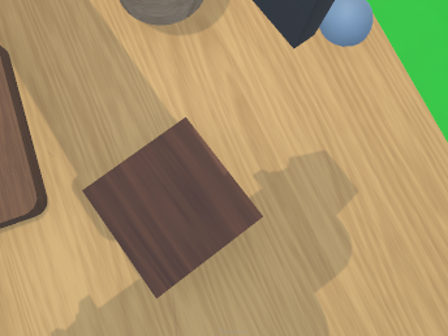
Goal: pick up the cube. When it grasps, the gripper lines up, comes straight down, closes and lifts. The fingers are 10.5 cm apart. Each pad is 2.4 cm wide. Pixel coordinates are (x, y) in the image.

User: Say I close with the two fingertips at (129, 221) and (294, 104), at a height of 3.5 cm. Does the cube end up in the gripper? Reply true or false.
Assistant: false
